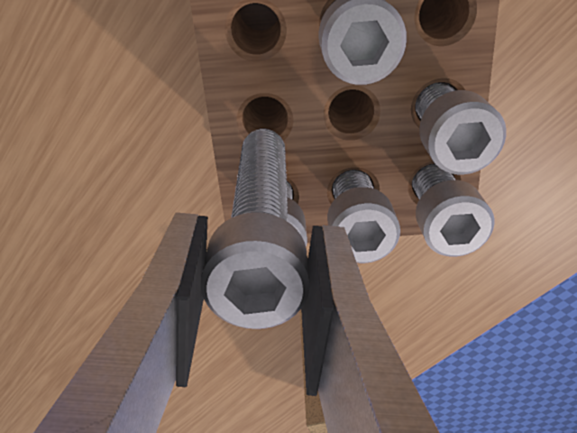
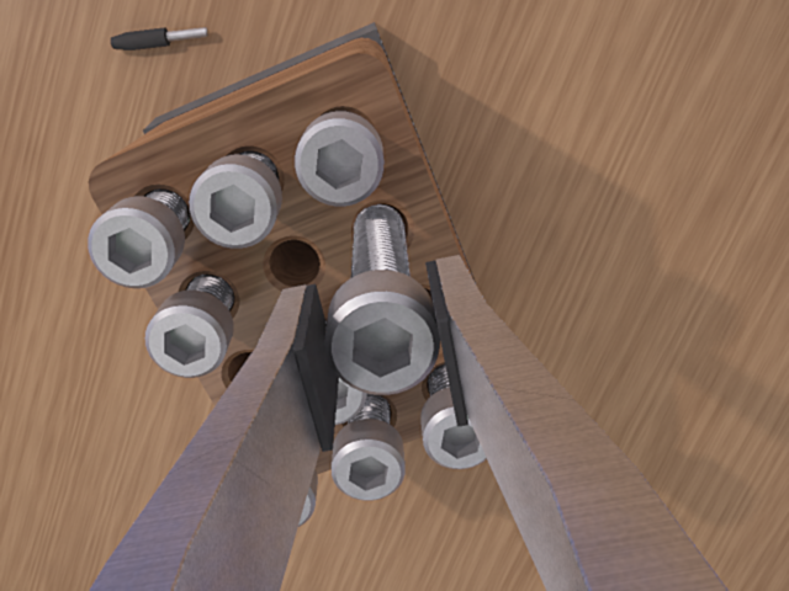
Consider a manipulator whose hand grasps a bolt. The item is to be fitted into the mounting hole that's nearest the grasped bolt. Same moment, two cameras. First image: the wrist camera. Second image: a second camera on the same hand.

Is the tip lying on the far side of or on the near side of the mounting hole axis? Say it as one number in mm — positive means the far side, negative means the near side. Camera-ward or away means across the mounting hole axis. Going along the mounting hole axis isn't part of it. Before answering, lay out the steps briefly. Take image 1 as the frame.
Image 1: tip at [263, 148], mounting hole at [265, 120]
Image 2: tip at [379, 227], mounting hole at [382, 230]
Let g be the gap along the axis, d the offset away from image 1's camera, and s the offset to the right in image 1
s ≈ 0.1 mm
In image 1 it looks 10.0 mm out along the axis: 0.33 g + 0.94 d = 10.0
In image 2 it looks -0.9 mm out along the axis: 0.31 g - 0.93 d + 0.18 s = -0.9
Solving: g = 14.1 mm, d = 5.7 mm
Answer: 5.7
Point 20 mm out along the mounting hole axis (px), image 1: [263, 140]
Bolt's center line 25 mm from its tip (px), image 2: [379, 254]
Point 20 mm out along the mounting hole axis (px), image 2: [383, 250]
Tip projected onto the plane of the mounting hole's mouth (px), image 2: [378, 215]
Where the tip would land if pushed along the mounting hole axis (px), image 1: [264, 134]
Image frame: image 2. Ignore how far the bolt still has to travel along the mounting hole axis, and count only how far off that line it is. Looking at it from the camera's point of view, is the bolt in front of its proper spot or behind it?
front
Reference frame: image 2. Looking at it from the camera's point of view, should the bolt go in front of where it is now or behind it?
behind
